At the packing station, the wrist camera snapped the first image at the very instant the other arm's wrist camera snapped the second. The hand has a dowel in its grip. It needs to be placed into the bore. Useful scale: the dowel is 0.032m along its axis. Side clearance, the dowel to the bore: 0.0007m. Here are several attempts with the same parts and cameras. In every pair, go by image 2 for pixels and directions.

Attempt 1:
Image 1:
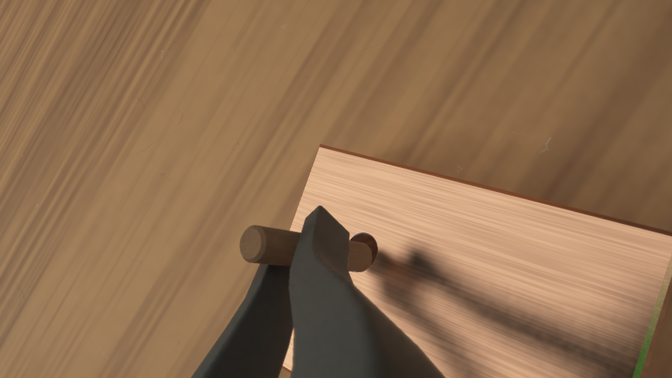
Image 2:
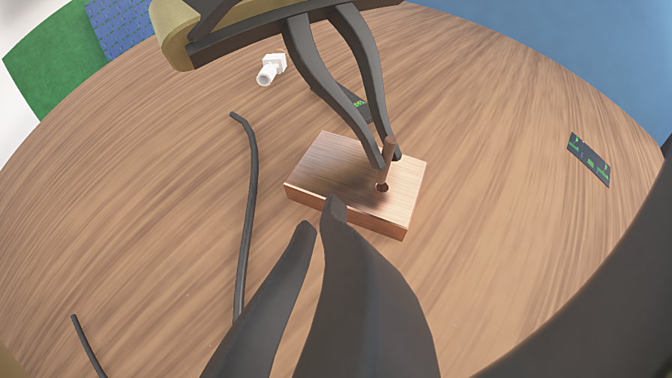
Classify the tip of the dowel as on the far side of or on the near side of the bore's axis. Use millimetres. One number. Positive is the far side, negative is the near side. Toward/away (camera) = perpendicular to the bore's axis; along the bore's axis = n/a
2

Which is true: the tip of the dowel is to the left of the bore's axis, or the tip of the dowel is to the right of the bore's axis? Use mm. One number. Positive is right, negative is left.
-2
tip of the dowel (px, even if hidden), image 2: (379,180)
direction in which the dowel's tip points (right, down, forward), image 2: [-0.06, 0.62, 0.78]

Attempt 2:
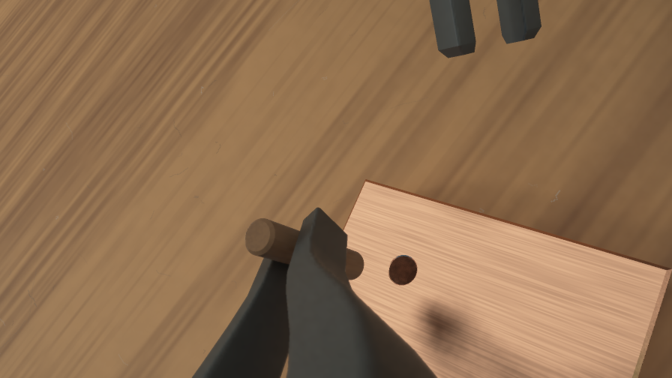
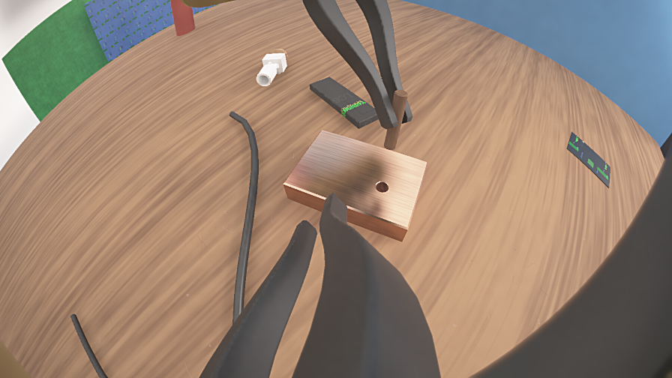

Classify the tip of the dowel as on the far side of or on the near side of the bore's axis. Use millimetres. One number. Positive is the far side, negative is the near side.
6
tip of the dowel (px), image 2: (389,146)
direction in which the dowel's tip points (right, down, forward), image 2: [-0.04, 0.65, 0.76]

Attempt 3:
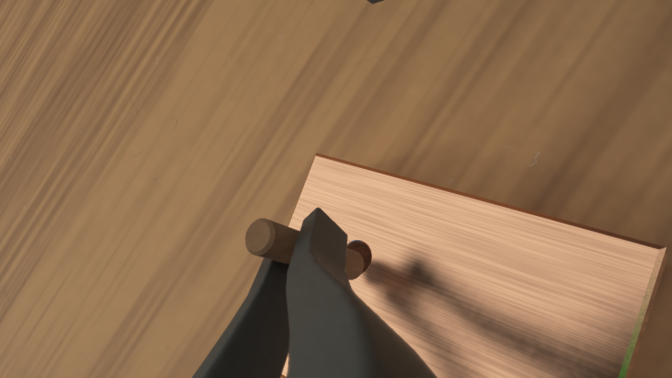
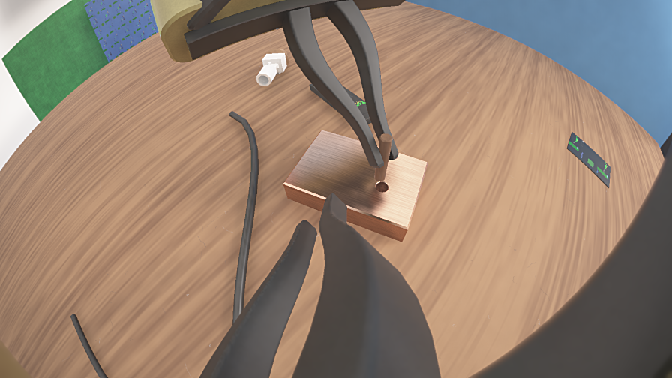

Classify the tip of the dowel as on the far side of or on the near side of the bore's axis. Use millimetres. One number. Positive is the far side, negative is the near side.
2

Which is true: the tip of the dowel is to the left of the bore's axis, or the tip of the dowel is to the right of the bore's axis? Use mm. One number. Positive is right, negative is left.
-2
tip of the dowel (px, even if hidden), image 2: (379,177)
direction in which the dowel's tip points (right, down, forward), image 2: [0.03, 0.58, 0.82]

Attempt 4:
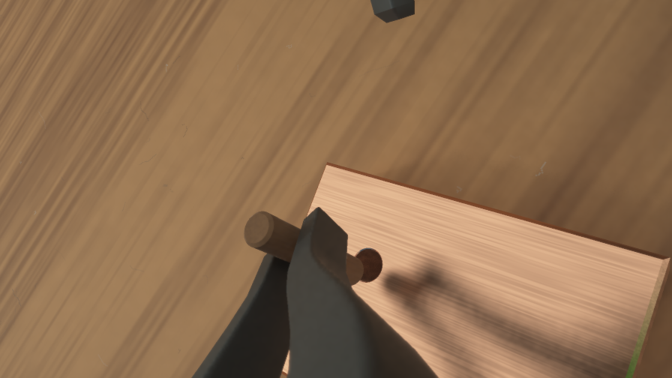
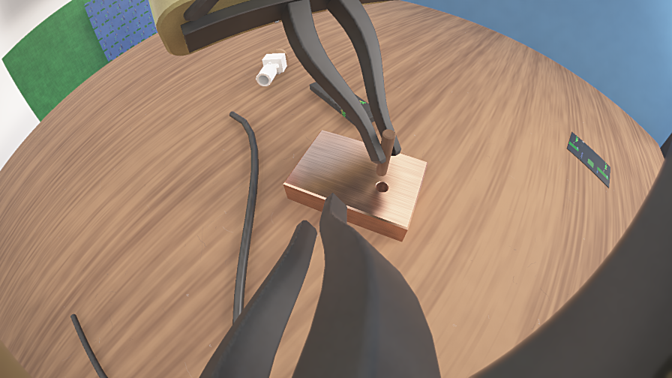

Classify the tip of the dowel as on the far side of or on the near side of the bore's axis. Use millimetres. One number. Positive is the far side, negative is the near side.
3

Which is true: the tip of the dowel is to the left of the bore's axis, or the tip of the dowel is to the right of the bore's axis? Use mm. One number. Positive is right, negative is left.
-2
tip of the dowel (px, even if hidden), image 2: (381,172)
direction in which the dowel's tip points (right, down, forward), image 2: [0.02, 0.51, 0.86]

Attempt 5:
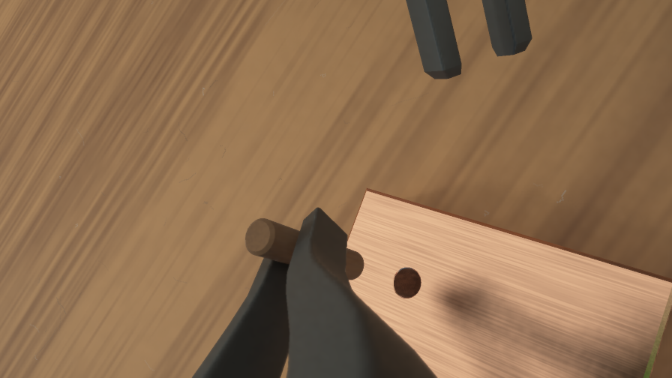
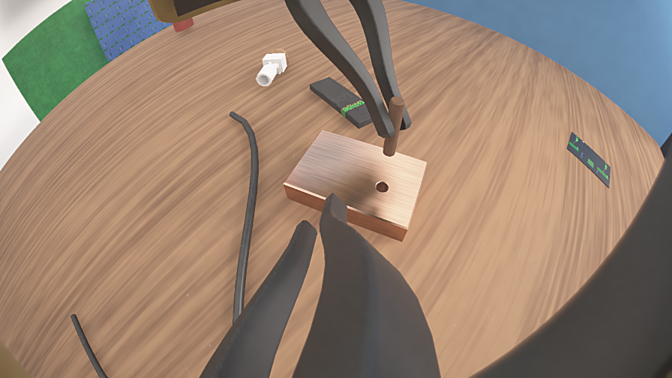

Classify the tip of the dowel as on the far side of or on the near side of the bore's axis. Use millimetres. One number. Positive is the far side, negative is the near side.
0

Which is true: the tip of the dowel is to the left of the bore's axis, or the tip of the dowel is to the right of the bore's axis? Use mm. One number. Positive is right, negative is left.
0
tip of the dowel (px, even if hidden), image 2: (388,152)
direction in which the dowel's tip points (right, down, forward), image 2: [0.03, 0.58, 0.82]
